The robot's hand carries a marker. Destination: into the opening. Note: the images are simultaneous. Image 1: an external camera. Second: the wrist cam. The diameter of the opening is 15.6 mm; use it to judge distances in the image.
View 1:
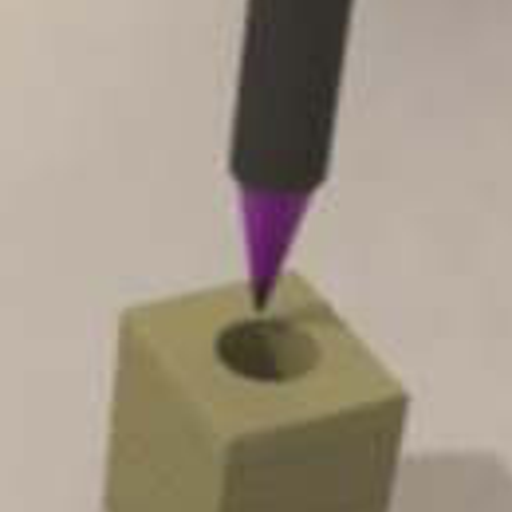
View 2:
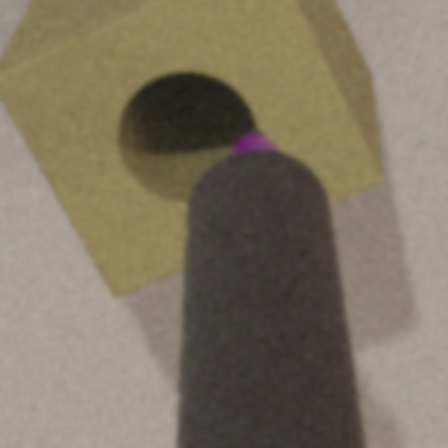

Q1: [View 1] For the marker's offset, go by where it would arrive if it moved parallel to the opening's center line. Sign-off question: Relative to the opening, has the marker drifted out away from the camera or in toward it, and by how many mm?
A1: Out away from the camera, 7 mm

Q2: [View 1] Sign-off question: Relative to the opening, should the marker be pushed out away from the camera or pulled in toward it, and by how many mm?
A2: In toward the camera, 7 mm

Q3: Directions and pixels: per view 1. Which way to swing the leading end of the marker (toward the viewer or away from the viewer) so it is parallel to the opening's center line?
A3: Away
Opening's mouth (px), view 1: (267, 350)
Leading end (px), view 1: (259, 310)
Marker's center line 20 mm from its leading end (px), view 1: (275, 187)
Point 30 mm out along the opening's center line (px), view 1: (294, 167)
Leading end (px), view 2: (254, 134)
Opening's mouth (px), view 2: (188, 137)
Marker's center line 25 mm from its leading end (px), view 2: (259, 225)
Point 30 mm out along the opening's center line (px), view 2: (167, 250)
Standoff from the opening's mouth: 2 mm
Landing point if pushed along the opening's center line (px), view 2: (255, 129)
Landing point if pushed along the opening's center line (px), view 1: (257, 319)
